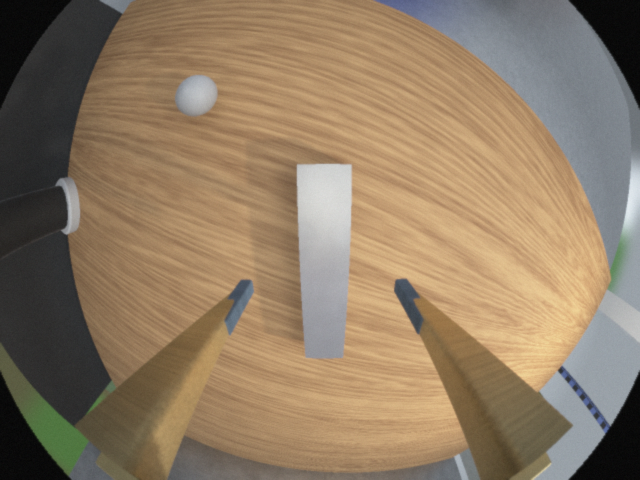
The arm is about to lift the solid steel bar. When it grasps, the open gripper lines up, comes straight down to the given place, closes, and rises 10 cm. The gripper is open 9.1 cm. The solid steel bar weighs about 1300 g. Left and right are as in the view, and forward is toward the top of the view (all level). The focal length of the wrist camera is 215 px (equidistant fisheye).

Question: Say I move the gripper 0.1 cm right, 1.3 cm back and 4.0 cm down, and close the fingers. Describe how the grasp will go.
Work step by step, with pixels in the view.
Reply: Open fingertips: (270, 276) and (379, 276)
Their height above the table: 1.6 cm
Way in: clear.
The fingers overlap it by 0.8 cm from their tips.
Width at the pads: 3.7 cm
Once gripped, the pads press on it head-on.
Weight: about 1300 g
Center of mass: (324, 275), 0.0 cm horizontally from the middle of where it's gripped
The pads can hold that.
Answer: It's held firmly, and lifts cleanly.

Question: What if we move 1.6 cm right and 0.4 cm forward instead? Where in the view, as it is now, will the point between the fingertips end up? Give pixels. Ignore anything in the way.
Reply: (349, 281)

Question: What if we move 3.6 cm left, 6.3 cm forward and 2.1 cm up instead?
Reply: (247, 186)

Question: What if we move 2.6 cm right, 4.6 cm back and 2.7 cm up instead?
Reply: (364, 367)

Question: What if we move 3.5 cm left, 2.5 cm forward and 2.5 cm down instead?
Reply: (273, 237)
